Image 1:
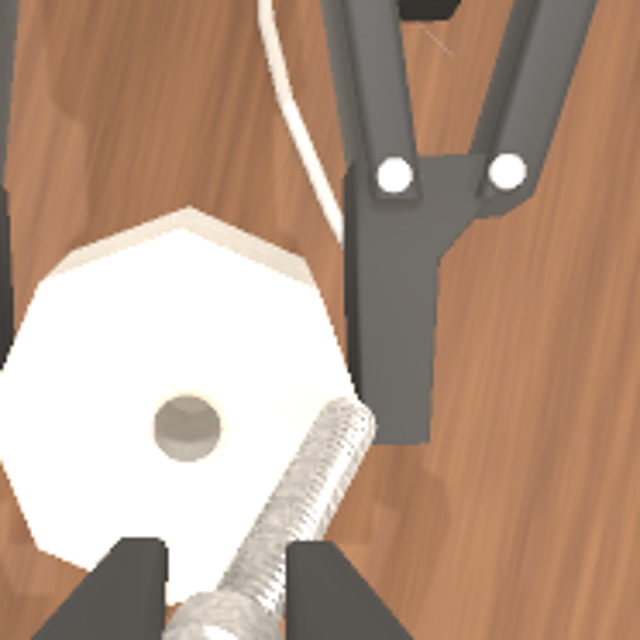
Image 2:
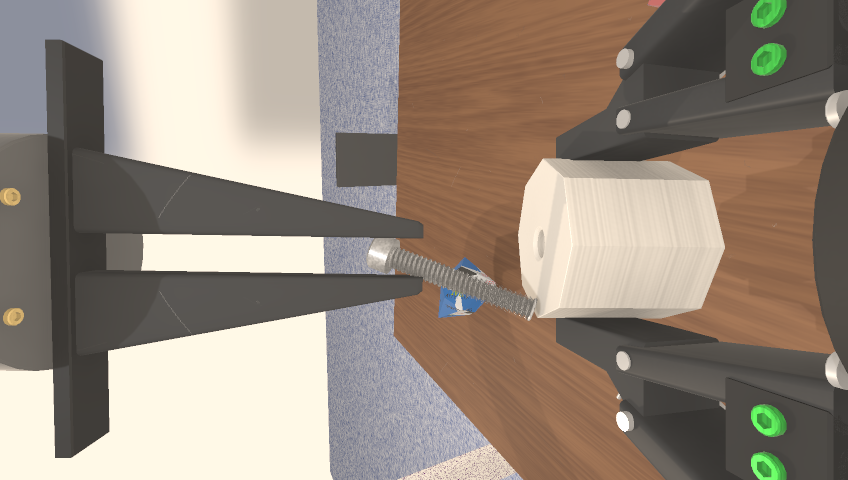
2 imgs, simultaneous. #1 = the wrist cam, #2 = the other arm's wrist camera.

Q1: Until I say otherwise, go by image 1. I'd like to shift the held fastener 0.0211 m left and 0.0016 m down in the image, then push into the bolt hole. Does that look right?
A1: Not yet. Tilt the held fastener's rear end 18 deg right and 16 deg up in the image, pivoting on its leading end. Then make that move, and guide it straight in.
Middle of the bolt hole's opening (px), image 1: (186, 430)
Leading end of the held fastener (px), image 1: (347, 422)
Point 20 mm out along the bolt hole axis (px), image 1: (181, 465)
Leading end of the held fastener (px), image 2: (533, 309)
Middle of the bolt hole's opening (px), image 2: (538, 243)
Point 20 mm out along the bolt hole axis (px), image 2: (476, 243)
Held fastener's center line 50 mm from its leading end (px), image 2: (392, 256)
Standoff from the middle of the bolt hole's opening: 0.0016 m
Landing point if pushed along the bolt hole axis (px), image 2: (538, 310)
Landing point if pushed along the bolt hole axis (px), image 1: (346, 420)
